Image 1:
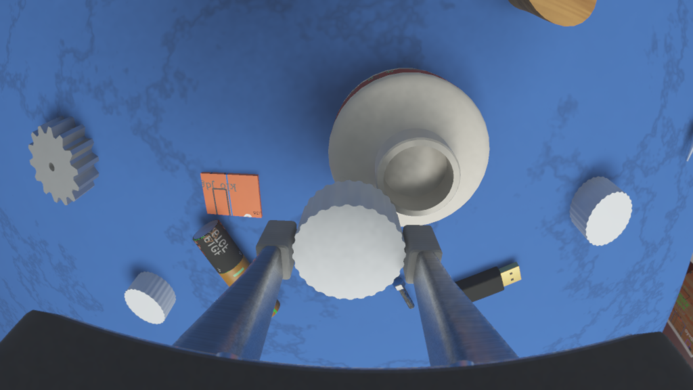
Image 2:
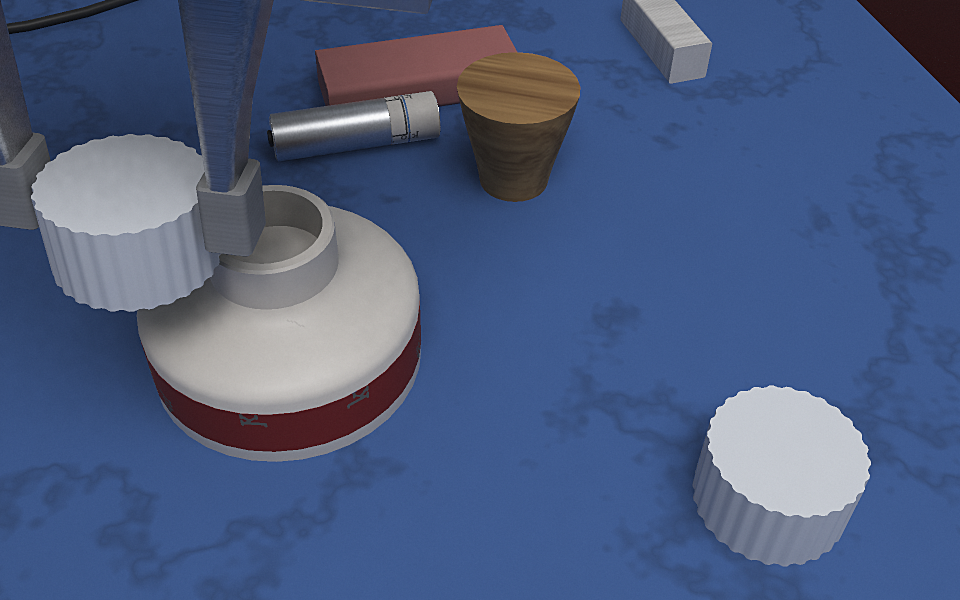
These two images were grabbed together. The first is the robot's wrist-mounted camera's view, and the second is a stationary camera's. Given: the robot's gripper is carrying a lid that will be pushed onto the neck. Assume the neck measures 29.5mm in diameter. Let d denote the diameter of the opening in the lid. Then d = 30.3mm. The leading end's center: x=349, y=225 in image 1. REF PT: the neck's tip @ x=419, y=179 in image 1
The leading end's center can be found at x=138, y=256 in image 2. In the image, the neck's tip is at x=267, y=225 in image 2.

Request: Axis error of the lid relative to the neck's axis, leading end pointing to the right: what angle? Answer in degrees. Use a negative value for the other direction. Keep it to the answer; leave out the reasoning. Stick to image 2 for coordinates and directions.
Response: -4
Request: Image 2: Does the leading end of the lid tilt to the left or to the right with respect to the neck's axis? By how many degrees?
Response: 4° left
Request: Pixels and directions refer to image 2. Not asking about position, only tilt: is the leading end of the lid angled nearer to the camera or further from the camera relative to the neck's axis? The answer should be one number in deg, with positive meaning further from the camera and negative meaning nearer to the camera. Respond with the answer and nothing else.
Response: -3
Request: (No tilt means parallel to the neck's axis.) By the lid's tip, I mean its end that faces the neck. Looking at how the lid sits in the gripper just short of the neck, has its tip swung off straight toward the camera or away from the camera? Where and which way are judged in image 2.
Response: Its tip has swung 3° toward the camera.
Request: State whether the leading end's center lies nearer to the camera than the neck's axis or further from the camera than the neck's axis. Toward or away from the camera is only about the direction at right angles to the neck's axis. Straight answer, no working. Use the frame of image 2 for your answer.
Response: Nearer
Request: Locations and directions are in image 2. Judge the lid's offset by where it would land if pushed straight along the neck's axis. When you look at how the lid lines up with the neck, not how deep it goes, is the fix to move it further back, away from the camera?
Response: Yes
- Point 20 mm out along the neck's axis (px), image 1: x=428, y=209
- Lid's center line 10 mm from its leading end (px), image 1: x=349, y=240
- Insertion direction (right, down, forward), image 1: [0.06, -0.46, 0.89]
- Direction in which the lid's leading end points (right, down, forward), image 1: [0.03, -0.39, 0.92]
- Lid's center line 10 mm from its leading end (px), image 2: x=130, y=218
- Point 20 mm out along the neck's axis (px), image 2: x=255, y=154
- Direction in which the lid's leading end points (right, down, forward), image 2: [-0.06, 0.74, 0.67]
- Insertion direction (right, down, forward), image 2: [-0.02, 0.69, 0.72]
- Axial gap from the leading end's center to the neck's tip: 3.7 mm
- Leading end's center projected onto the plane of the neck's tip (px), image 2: x=142, y=269
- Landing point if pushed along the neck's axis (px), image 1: x=350, y=220
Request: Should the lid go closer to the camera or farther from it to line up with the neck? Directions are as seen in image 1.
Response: Closer
